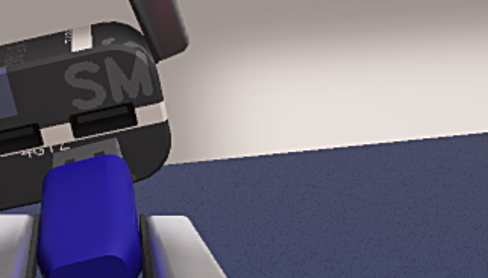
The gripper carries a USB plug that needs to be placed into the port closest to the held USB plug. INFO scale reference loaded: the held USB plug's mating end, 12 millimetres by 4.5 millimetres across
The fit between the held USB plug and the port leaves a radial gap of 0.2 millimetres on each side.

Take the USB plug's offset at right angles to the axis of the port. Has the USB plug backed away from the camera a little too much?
Yes
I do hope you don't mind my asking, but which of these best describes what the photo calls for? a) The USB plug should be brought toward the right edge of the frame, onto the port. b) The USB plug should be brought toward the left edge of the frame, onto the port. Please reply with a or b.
a
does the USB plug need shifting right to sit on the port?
yes
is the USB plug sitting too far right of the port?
no
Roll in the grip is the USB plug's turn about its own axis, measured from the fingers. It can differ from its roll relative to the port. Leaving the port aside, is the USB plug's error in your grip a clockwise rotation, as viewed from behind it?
No
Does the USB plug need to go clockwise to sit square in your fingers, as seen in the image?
Yes
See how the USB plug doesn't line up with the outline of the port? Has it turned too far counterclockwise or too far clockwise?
counterclockwise
